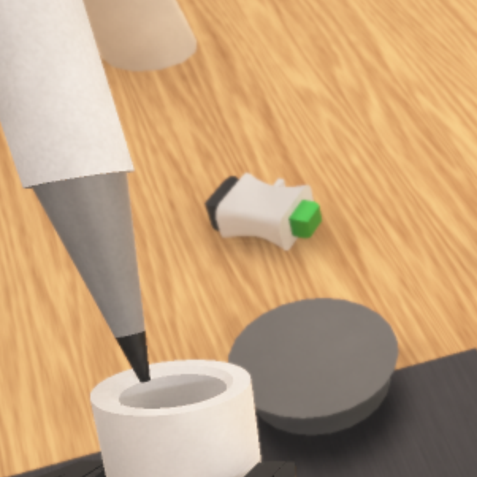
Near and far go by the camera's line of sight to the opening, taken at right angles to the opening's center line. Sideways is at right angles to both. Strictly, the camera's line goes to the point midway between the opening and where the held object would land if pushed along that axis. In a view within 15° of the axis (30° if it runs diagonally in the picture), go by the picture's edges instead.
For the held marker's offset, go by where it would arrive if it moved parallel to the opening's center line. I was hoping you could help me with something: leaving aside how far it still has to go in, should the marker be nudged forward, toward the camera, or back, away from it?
forward
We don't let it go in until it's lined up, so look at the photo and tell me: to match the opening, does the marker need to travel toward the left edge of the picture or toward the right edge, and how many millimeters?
Toward the right edge, 4.0 mm
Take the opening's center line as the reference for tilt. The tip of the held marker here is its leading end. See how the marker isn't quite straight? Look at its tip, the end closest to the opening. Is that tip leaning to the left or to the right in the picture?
Right
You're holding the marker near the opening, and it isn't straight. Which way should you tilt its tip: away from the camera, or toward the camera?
away
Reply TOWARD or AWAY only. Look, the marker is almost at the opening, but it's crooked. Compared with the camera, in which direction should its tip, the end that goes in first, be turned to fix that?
AWAY
